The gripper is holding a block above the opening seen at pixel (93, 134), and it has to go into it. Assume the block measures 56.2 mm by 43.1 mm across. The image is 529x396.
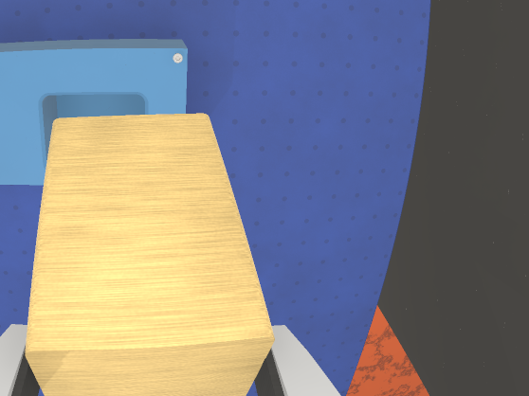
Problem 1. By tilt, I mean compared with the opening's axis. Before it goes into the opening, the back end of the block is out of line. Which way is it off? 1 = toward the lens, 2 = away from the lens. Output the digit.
2
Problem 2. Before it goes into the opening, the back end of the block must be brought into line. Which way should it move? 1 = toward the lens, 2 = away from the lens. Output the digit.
1
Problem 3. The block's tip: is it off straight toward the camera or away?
Toward, by 16°.
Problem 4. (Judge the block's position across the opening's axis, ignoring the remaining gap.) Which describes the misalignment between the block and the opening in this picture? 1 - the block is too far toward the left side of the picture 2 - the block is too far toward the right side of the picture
2
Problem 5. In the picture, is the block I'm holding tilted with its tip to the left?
Yes
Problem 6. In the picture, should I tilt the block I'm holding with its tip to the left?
No
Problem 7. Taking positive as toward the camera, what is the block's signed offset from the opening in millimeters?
+28 mm
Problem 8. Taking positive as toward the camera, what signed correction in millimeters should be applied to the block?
-28 mm
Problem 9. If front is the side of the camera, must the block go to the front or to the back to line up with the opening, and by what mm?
To the back, 28 mm.
